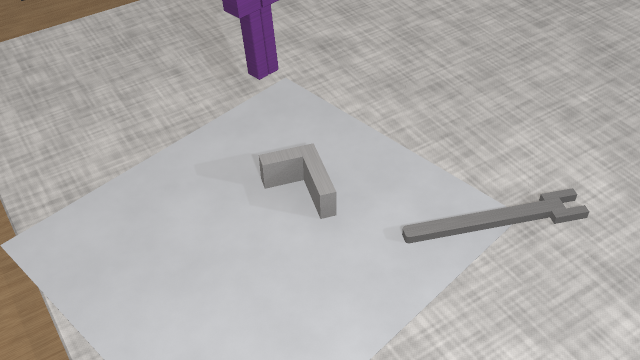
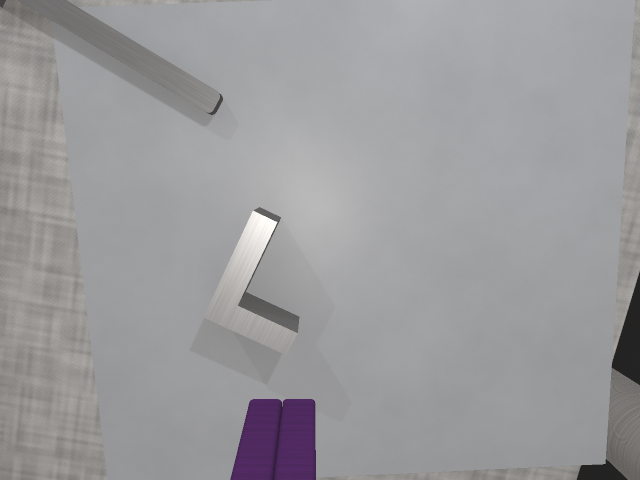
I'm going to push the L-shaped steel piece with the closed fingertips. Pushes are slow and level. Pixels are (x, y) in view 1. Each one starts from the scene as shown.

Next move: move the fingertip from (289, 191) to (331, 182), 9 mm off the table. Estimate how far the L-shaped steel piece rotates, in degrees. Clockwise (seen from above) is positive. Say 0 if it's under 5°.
-25

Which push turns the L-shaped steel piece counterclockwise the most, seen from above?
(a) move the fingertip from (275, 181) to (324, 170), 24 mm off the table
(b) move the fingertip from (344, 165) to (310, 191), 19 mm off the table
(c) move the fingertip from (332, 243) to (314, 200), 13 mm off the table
(a)

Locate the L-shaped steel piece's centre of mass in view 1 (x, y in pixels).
(304, 175)

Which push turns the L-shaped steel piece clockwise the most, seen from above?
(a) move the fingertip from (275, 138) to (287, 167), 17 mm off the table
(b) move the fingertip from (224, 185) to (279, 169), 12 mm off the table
(b)

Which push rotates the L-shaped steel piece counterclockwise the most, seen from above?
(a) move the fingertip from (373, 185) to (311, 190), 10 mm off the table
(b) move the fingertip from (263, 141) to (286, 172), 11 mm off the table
(b)
